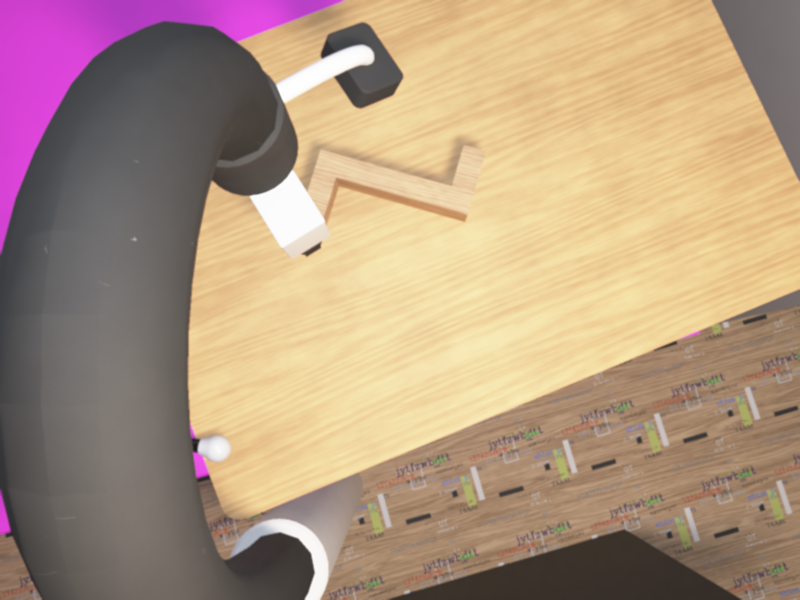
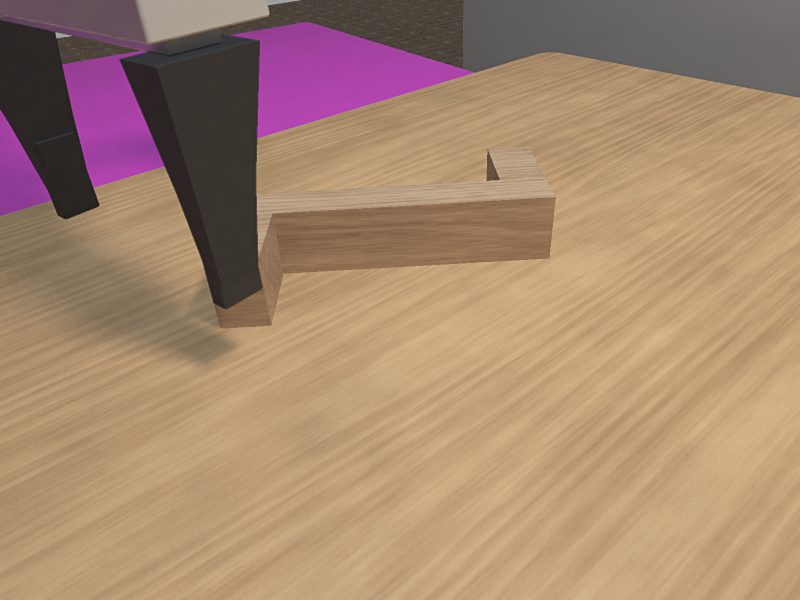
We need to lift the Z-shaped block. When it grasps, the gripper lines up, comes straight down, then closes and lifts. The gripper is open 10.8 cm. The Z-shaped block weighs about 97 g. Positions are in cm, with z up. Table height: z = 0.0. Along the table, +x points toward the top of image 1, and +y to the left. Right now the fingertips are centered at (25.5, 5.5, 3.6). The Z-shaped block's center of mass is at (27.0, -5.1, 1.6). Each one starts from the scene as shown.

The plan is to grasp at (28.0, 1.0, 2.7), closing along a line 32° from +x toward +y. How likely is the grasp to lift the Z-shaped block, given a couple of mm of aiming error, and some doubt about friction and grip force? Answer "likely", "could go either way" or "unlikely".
likely

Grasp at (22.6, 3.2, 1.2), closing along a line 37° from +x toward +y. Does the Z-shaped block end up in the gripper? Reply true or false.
false

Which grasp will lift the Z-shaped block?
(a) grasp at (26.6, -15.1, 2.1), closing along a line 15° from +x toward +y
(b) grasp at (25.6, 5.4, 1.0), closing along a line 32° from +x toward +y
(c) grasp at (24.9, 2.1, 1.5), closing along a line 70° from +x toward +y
(c)

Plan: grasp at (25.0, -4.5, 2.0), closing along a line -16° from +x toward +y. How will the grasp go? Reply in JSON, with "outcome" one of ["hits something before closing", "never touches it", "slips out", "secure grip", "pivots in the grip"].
{"outcome": "secure grip"}

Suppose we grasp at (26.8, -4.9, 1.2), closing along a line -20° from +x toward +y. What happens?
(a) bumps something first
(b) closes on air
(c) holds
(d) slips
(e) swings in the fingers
c

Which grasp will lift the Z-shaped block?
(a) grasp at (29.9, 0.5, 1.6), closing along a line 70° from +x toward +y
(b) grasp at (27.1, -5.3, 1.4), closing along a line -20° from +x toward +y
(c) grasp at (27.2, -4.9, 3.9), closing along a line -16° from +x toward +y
(b)

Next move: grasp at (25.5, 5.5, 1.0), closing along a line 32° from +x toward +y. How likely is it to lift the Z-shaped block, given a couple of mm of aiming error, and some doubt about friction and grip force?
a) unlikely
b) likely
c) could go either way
a

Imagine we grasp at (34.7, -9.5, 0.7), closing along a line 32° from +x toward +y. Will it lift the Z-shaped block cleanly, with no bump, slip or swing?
No
